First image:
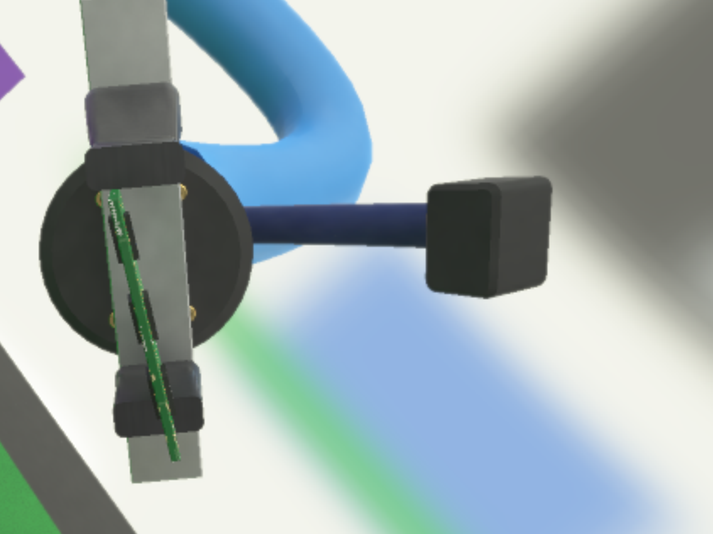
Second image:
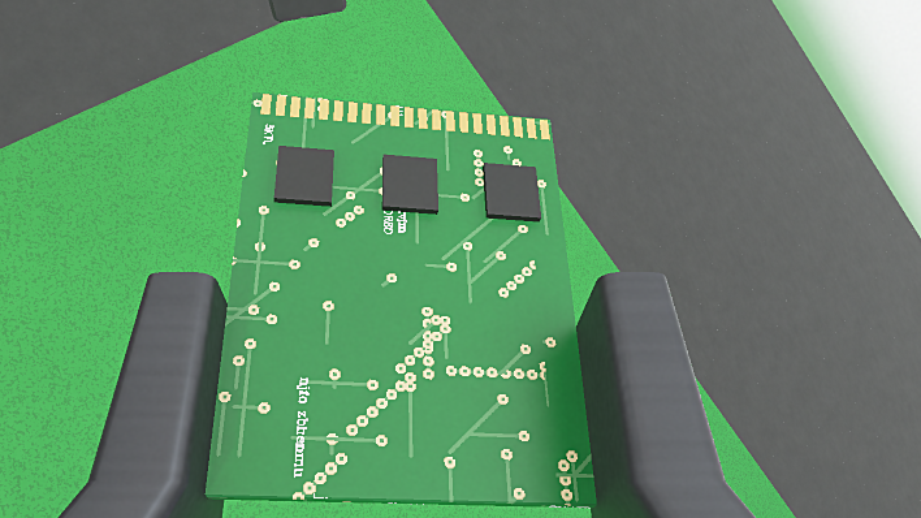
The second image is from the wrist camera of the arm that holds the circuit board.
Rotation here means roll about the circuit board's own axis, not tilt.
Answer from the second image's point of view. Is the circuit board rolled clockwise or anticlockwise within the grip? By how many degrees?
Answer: Clockwise, 7.9 degrees
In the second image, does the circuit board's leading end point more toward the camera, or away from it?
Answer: Away
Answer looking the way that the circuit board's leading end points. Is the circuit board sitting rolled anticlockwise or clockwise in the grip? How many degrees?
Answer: Clockwise, 7.9 degrees
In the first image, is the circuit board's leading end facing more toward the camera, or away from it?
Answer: Toward
